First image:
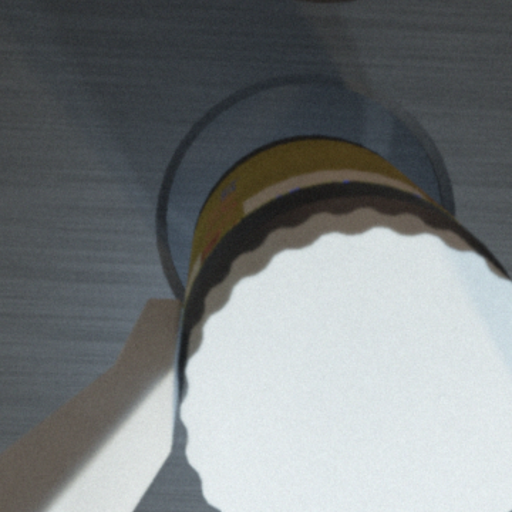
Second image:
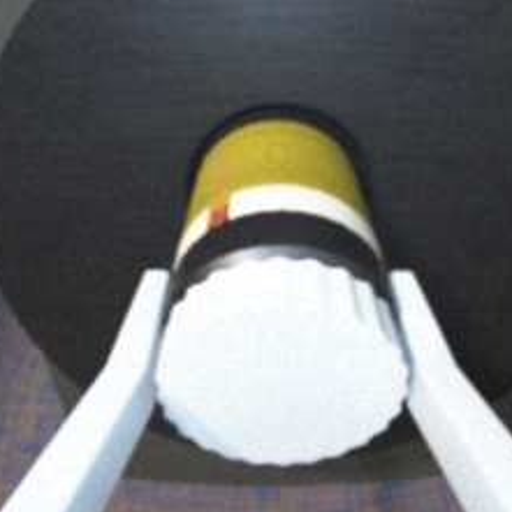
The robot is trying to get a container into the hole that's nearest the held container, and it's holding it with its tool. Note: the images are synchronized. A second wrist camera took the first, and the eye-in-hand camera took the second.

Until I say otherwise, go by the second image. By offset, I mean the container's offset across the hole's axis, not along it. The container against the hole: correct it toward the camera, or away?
away

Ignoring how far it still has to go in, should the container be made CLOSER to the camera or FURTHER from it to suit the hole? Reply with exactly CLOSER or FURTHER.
FURTHER

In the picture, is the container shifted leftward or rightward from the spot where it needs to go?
It's shifted leftward.

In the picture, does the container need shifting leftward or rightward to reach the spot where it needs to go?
It needs shifting rightward.
